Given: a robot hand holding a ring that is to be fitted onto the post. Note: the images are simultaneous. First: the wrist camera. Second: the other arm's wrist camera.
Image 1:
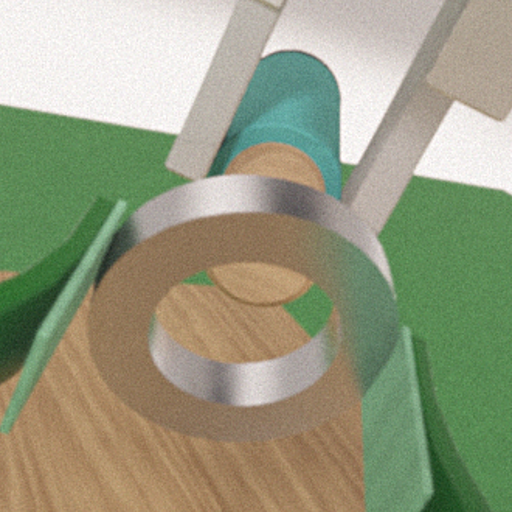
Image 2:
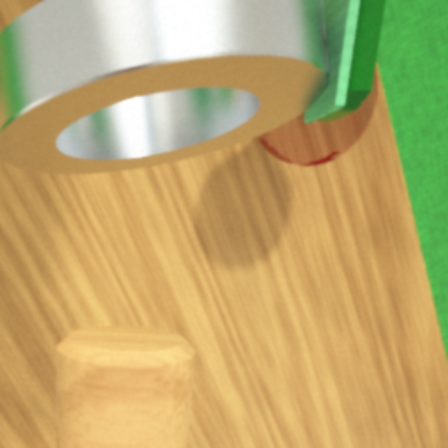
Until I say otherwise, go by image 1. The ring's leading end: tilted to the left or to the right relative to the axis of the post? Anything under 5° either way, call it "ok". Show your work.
Leading end at (245, 298)
10 mm back along its center line: (246, 340)
If it were straight, that would be at (238, 328)
The difference has a component of 9.7 px to the right
At about 6.63 px/mm, that's 9.7 / 6.63 = 1.5 mm
Its back end leans asin(1.5 / 10) = 9° that way, so its leading end points to the left
=> Left
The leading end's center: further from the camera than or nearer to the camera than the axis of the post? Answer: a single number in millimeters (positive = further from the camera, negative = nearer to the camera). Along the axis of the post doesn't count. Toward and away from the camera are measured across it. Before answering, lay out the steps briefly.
Image 1: leading end at (245, 298), post at (261, 257)
Image 2: leading end at (155, 129), post at (126, 337)
Let g be the gap along the axis, d the offset away from image 1's camera, and s the offset to the right in image 1
s ≈ -1.4 mm
In image 1 it looks 6.9 mm out along the axis: 0.42 g + 0.91 d + 0.01 s = 6.9
In image 2 it looks 30.0 mm out along the axis: 0.98 g + 0.21 d - 0.05 s = 30.0
Solving: g = 32.1 mm, d = -7.2 mm
=> -7.2
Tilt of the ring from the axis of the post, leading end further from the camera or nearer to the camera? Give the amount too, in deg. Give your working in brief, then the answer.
Leading end at (245, 298)
10 mm back along its center line: (246, 340)
If it were straight, that would be at (238, 328)
The difference has a component of 11.5 px further from the camera
At about 5.76 px/mm, that's 11.5 / 5.76 = 2.0 mm
Its back end leans asin(2.0 / 10) = 12° that way, so its leading end points nearer to the camera
=> 12° nearer
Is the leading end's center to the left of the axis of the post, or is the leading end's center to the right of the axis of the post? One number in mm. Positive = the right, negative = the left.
-1.4
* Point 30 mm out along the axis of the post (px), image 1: (247, 332)
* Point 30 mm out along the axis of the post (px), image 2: (133, 150)
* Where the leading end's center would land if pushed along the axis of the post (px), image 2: (144, 347)
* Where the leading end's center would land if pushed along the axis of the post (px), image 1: (261, 221)
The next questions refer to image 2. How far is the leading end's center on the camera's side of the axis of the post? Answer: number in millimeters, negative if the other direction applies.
6.9
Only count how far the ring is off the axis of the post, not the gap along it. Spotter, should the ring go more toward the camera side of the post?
No
